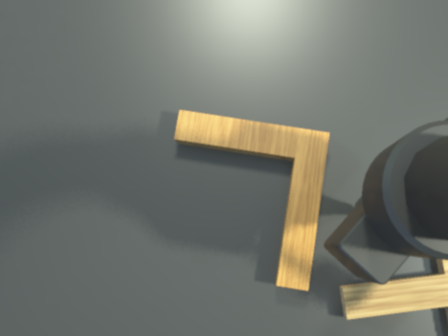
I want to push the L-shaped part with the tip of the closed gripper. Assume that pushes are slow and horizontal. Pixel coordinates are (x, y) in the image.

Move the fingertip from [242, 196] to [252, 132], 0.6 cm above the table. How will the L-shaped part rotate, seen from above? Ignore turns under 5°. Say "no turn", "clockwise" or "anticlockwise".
clockwise
